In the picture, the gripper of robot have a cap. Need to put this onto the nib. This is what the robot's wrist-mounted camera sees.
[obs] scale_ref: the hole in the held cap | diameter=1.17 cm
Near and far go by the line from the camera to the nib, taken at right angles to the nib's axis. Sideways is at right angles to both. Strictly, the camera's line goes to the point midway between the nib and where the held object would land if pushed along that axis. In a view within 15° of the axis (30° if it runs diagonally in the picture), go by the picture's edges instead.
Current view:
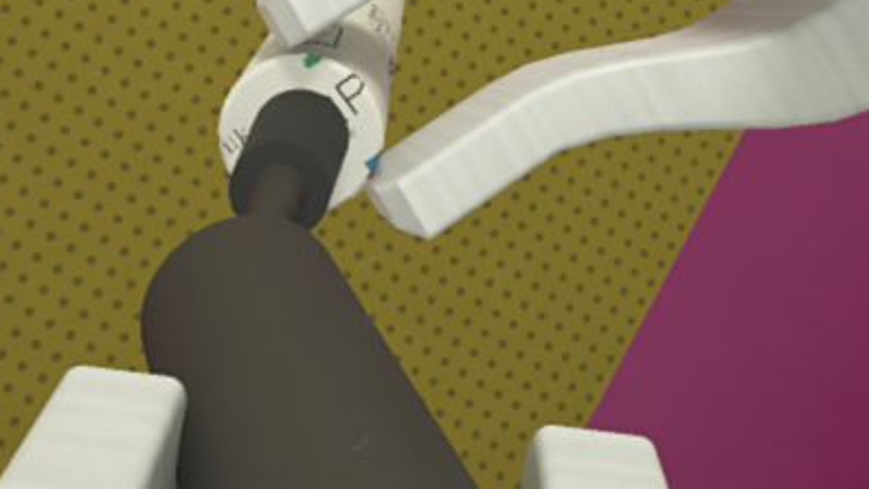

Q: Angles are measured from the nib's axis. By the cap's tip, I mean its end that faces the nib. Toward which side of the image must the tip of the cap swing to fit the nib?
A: Right
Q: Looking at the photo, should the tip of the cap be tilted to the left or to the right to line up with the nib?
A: To the right.
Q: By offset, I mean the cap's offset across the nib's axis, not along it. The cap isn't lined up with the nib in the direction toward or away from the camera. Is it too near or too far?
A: Too far
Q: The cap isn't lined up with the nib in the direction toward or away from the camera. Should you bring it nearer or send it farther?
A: Nearer
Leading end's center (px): (242, 309)
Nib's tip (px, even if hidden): (261, 237)
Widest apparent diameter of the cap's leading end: 210 px
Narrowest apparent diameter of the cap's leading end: 178 px
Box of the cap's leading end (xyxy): [139, 213, 339, 403]
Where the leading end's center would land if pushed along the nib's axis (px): (258, 267)
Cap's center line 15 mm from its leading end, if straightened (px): (201, 420)
